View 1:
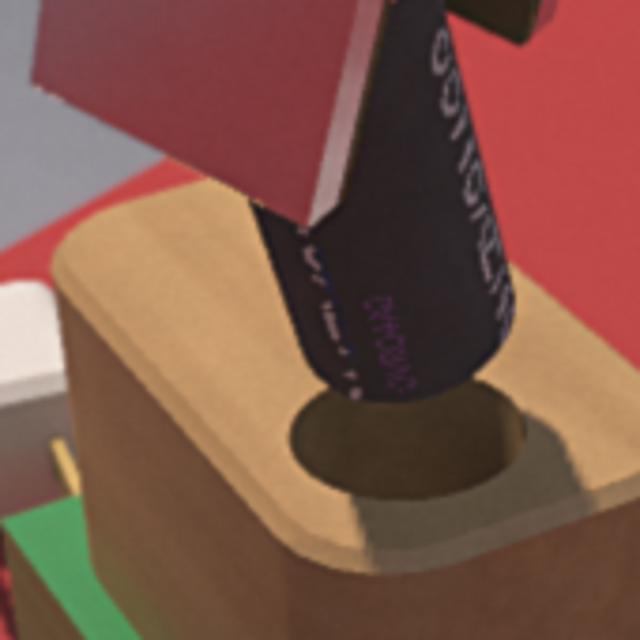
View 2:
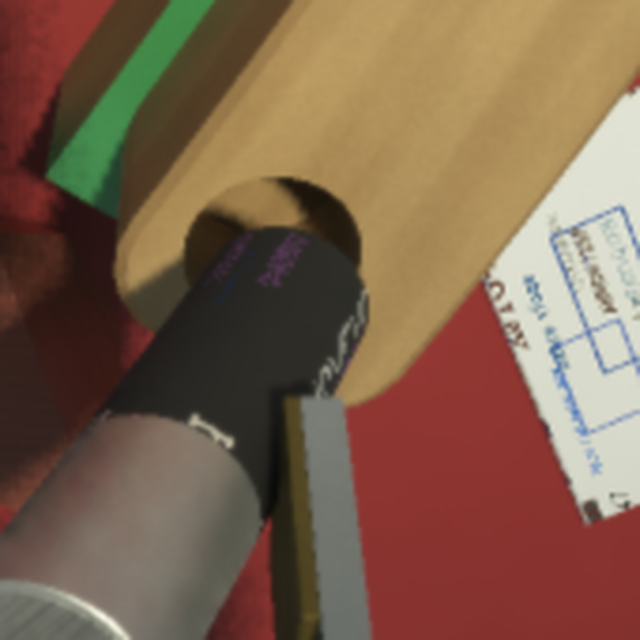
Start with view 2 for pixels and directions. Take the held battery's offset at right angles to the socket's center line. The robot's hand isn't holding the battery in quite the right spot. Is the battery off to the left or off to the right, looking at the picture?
It's off to the right.

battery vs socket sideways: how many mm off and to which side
0.9 mm, right

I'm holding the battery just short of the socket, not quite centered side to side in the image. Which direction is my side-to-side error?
Rightward.

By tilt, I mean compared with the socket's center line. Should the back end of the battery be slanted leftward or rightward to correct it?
It should be slanted rightward.

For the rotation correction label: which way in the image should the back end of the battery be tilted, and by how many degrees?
Right, 19°

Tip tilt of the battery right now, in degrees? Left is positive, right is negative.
-19°
